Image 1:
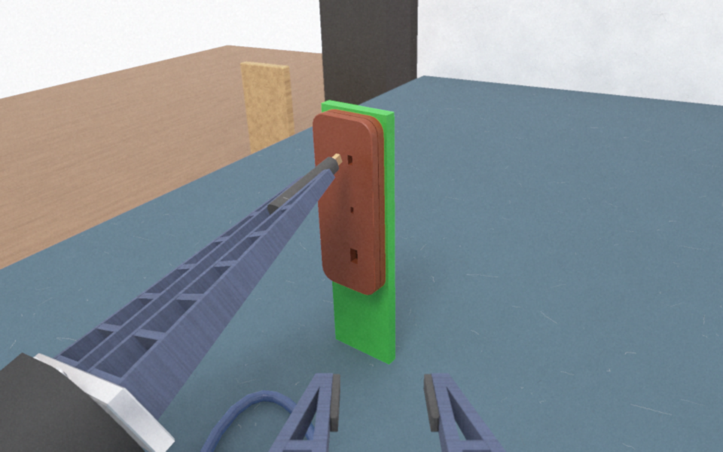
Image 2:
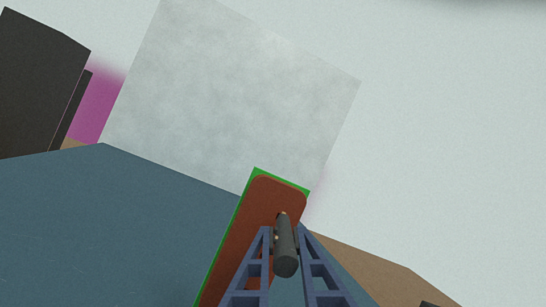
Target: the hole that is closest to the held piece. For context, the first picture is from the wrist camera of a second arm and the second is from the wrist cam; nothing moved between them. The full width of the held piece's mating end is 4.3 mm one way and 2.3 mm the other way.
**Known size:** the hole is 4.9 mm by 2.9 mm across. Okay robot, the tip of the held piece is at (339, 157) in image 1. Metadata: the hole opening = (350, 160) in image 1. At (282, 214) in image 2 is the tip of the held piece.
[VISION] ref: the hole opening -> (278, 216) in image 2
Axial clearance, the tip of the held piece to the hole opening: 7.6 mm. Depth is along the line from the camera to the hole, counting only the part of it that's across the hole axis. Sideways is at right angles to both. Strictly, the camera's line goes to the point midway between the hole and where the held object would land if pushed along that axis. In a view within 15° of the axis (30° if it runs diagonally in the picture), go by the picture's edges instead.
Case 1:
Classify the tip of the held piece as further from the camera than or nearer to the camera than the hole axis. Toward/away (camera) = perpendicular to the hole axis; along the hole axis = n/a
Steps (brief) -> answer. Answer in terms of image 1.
Image 1: tip at (339, 157), hole at (350, 160)
Image 2: tip at (282, 214), hole at (278, 216)
Let g be the gap along the axis, d the offset away from image 1's camera, and s the offset downward in image 1
s ≈ -3.2 mm
In image 1 it looks 4.0 mm out along the axis: 0.69 g + 0.72 d + 0.01 s = 4.0
In image 2 it looks 2.7 mm across the axis (right is positive): -0.94 d - 0.35 s = 2.7
Solving: g = 7.6 mm, d = -1.7 mm
=> Nearer
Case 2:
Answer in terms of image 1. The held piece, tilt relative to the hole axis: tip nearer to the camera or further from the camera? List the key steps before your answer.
Tip at (339, 157)
10 mm back along its center line: (326, 169)
If it were straight, that would be at (325, 164)
The difference has a component of 2.1 px further from the camera
At about 1.51 px/mm, that's 2.1 / 1.51 = 1.4 mm
Its back end leans asin(1.4 / 10) = 8° that way, so its tip points nearer to the camera
=> Nearer
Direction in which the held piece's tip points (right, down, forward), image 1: [0.57, -0.62, 0.53]
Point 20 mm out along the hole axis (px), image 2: (283, 226)
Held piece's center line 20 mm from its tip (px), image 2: (283, 234)
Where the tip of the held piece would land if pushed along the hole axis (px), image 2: (280, 211)
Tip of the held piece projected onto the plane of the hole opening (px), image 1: (349, 153)
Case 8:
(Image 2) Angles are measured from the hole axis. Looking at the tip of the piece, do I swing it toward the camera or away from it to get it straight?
Away
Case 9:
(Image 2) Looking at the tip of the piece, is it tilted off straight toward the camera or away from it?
Toward
